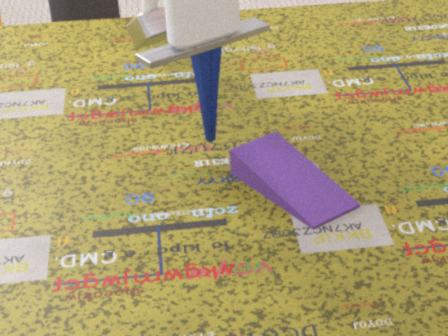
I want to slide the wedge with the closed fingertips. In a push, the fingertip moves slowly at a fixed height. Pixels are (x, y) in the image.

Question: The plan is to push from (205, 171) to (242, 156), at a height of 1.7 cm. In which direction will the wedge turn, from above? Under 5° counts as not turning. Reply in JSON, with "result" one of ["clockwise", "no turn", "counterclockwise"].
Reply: {"result": "clockwise"}
